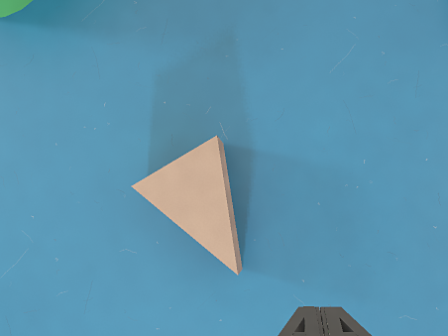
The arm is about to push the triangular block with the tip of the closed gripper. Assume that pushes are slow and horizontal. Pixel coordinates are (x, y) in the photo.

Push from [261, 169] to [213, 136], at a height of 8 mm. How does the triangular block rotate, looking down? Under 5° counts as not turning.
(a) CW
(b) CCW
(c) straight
b
